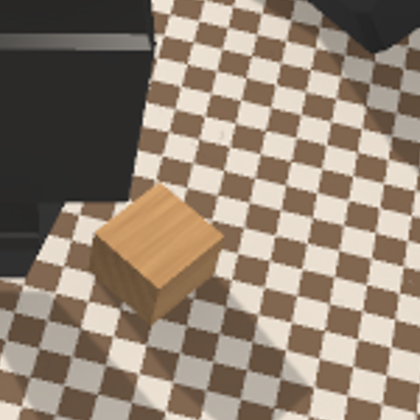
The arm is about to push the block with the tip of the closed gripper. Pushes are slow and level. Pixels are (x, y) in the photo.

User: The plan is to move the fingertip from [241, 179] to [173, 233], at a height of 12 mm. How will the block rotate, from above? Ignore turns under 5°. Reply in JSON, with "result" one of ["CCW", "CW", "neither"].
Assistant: {"result": "neither"}
